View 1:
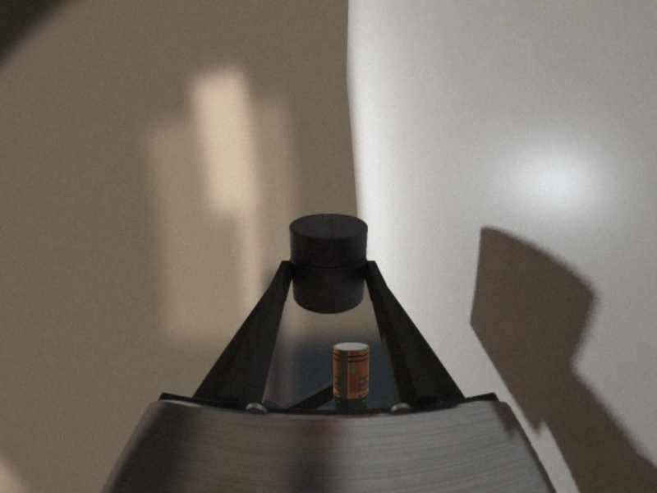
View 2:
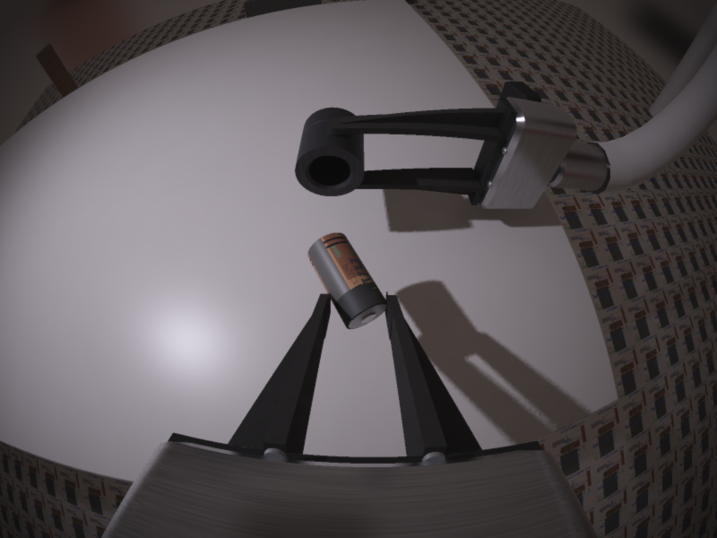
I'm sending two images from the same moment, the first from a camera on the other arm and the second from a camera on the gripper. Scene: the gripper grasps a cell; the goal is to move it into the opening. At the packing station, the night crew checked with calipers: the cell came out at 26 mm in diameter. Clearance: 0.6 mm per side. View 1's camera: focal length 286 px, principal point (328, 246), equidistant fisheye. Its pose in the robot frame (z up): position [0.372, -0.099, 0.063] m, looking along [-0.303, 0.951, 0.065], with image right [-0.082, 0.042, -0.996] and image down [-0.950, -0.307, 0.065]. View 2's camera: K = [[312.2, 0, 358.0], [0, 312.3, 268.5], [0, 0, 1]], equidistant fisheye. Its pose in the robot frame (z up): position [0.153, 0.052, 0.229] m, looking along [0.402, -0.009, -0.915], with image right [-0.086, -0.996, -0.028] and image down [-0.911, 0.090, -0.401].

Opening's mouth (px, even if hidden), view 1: (328, 293)
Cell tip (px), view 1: (351, 346)
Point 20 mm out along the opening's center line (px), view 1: (328, 318)
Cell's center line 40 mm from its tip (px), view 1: (350, 395)
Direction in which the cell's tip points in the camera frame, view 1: [-0.01, -0.99, 0.10]
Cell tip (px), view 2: (327, 247)
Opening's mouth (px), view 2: (329, 173)
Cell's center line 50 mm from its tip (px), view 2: (367, 316)
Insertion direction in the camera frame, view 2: [0.00, -0.88, 0.48]
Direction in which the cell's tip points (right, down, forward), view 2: [-0.48, -0.78, 0.41]
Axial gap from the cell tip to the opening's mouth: 45.9 mm
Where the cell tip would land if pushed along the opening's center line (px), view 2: (331, 190)
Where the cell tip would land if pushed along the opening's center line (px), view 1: (354, 293)
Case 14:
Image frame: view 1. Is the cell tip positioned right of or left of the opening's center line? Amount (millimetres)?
Right, 16.4 mm
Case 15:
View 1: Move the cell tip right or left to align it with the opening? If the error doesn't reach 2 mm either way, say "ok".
Left
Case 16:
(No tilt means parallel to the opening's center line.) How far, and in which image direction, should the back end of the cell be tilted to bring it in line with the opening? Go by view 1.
2° to the left
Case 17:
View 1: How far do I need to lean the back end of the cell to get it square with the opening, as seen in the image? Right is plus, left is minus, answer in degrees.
-2°
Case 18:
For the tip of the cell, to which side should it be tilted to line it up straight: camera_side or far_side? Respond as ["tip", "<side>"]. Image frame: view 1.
["tip", "camera_side"]
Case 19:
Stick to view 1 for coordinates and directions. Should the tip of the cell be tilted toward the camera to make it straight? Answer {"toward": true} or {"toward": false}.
{"toward": true}
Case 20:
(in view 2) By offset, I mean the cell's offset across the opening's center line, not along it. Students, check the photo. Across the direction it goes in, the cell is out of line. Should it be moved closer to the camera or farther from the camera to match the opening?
Closer
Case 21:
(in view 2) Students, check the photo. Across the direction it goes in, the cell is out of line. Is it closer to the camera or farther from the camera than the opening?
Farther
